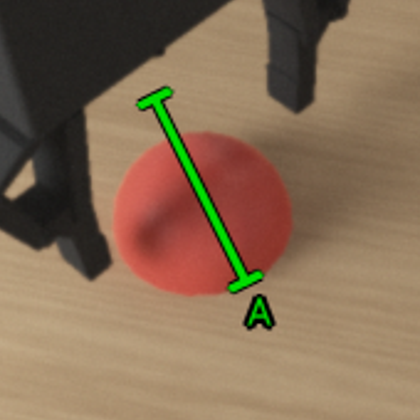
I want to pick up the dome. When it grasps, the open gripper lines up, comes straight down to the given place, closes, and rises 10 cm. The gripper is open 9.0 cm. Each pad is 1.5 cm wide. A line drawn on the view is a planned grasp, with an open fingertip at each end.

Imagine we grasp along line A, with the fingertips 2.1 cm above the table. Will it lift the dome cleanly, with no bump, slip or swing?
No
